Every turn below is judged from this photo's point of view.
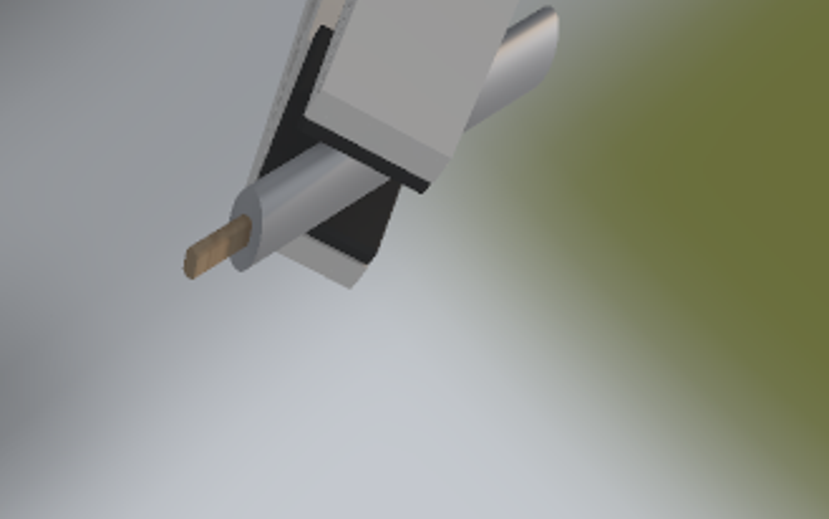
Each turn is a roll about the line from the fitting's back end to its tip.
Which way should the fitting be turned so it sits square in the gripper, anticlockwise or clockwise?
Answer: clockwise

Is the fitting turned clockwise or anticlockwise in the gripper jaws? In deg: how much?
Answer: anticlockwise, 14.8°
